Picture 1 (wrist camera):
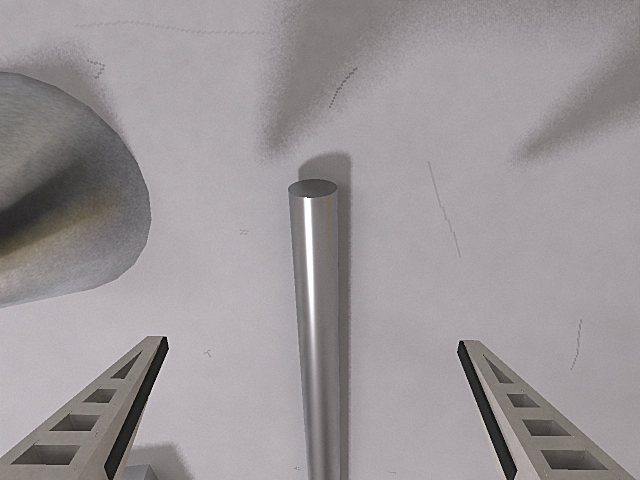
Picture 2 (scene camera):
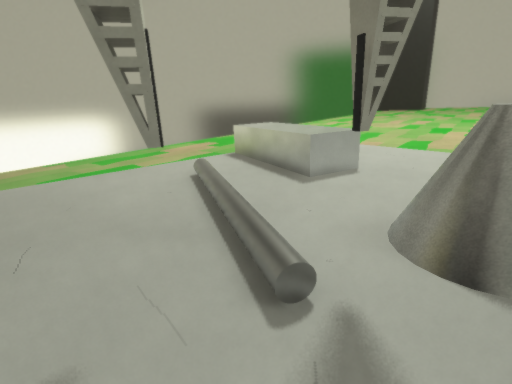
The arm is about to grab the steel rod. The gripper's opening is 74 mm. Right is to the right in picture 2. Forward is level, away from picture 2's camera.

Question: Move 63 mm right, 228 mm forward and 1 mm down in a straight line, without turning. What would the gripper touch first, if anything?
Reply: Nothing
